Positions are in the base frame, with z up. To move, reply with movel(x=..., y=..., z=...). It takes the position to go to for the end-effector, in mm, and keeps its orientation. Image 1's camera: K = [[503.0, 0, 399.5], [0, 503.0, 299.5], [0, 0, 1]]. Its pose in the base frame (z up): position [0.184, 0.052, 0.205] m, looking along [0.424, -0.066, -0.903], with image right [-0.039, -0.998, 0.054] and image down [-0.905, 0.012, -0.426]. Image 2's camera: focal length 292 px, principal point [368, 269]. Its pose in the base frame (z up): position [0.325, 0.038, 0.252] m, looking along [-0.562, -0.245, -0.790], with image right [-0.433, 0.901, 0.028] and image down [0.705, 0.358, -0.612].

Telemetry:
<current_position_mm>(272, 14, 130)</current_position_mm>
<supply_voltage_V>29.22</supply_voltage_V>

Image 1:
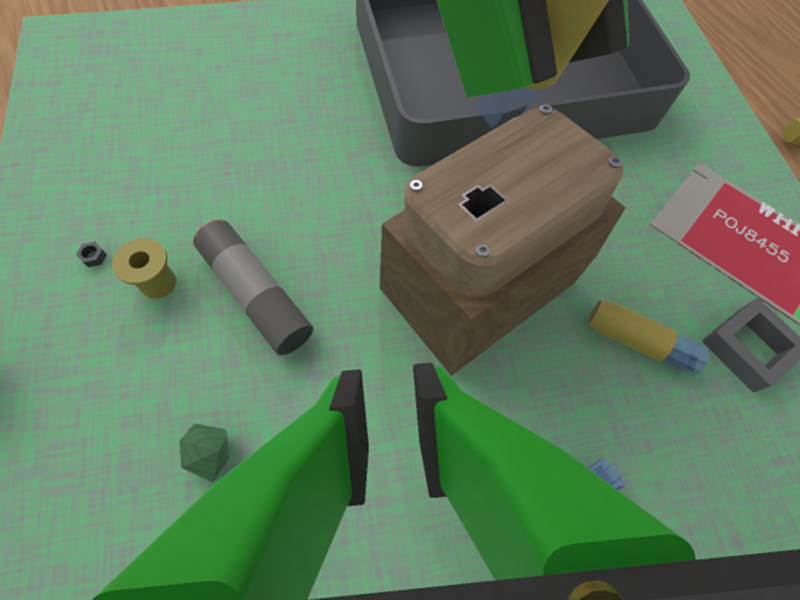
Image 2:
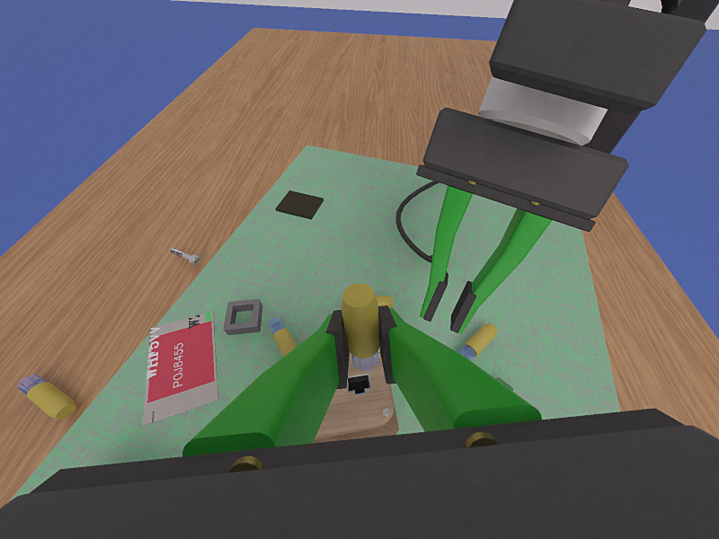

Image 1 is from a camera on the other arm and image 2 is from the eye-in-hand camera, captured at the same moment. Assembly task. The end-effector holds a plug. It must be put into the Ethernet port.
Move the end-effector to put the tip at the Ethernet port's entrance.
movel(x=272, y=11, z=92)

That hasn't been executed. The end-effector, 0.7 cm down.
movel(x=272, y=14, z=123)

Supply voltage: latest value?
29.22 V
